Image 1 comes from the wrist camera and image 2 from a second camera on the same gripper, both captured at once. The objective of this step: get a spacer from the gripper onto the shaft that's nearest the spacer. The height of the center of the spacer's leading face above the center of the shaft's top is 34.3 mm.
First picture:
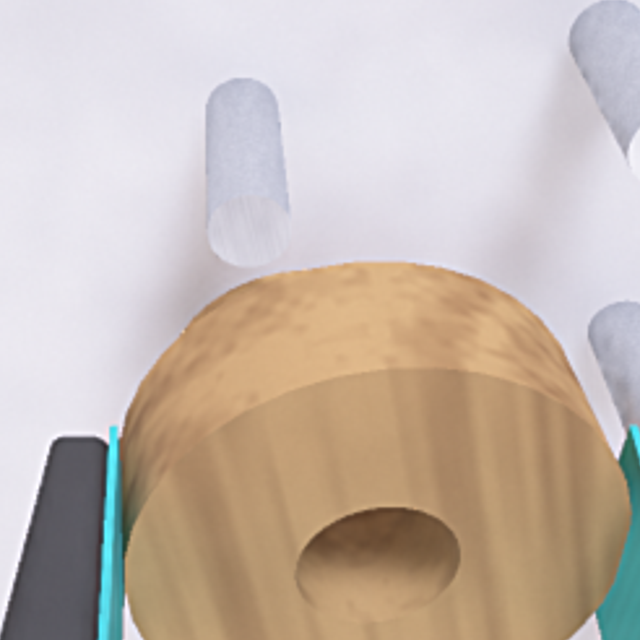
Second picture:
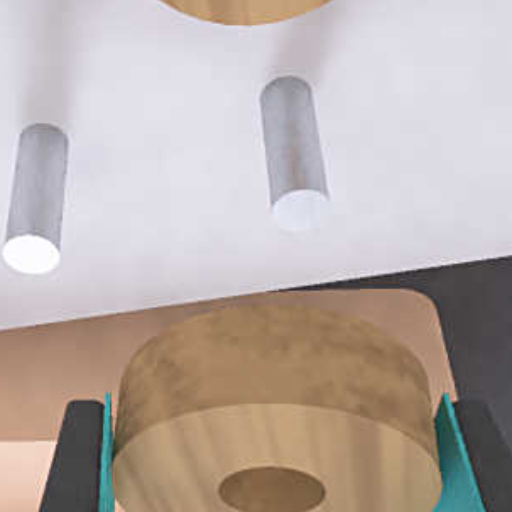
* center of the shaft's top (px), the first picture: (249, 231)
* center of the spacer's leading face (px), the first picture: (348, 451)
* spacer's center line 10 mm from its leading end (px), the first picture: (370, 535)
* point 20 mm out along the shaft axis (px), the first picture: (257, 346)
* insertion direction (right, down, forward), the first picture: [0.00, -0.61, 0.79]
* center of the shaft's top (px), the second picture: (301, 211)
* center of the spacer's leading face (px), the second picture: (271, 399)
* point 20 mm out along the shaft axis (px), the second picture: (315, 314)
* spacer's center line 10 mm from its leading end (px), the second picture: (271, 468)
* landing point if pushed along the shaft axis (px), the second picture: (254, 210)
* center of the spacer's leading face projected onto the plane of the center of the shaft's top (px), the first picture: (318, 233)

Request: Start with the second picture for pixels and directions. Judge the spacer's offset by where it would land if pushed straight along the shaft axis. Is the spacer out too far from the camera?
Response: No

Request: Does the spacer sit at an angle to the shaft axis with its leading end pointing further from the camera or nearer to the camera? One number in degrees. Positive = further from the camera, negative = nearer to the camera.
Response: +1

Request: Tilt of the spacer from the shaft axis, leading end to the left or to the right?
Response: right

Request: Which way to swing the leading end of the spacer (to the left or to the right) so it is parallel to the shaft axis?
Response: left

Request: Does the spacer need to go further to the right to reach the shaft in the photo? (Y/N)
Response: Y

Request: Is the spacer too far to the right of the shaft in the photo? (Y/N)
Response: N
